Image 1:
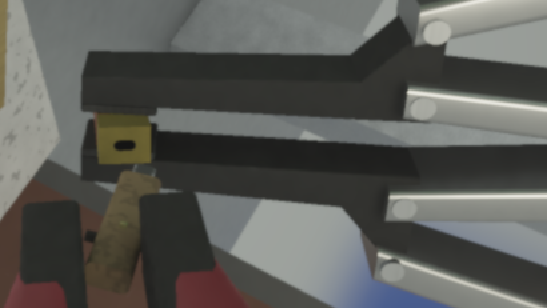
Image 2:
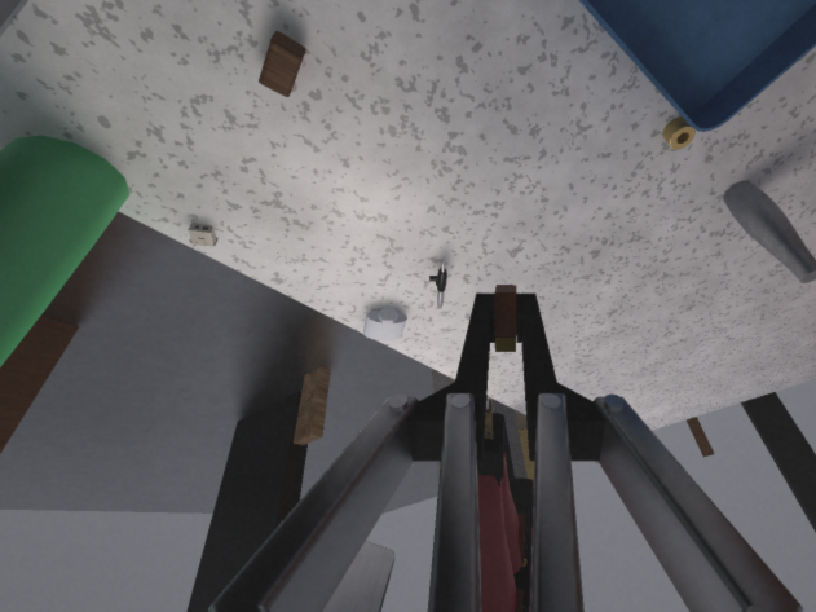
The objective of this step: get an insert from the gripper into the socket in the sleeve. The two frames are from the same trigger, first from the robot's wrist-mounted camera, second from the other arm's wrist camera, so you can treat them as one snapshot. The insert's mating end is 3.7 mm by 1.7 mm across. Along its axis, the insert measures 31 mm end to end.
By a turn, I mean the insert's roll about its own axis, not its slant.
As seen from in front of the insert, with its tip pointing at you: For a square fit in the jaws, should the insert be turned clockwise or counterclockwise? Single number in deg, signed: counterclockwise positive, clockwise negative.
-12
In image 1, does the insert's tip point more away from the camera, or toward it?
Away
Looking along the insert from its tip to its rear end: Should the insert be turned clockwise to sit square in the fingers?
Yes
